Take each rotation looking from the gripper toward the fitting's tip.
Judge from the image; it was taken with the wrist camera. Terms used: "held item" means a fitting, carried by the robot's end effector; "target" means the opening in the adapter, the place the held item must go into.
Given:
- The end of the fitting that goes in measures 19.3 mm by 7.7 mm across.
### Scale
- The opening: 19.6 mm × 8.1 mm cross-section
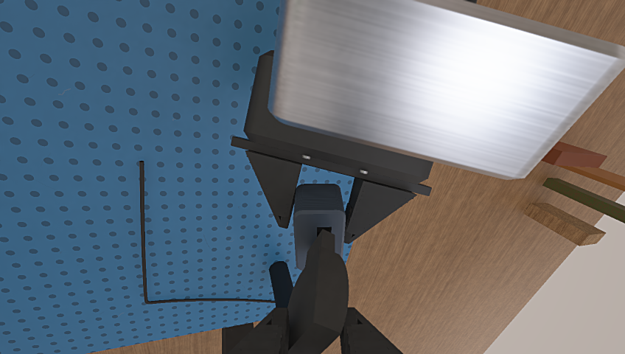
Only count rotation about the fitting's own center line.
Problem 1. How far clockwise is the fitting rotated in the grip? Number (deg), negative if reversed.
27

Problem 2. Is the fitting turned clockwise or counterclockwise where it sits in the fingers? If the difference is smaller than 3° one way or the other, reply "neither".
clockwise
